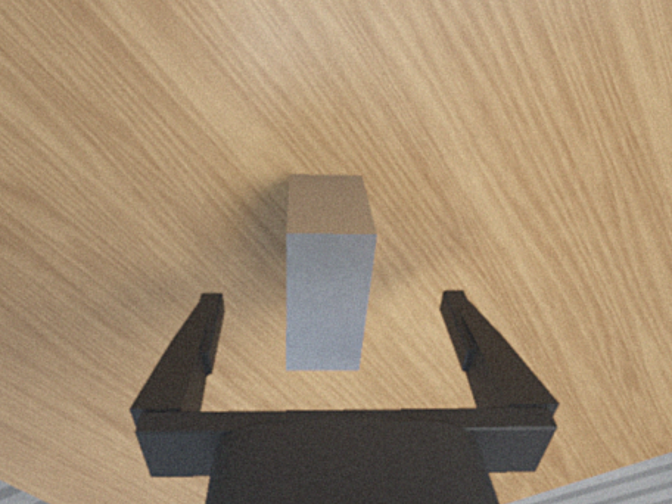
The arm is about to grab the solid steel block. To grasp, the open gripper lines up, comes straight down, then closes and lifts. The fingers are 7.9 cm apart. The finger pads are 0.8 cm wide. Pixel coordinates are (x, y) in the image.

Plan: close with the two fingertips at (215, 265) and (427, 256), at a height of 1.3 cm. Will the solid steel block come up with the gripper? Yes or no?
Yes
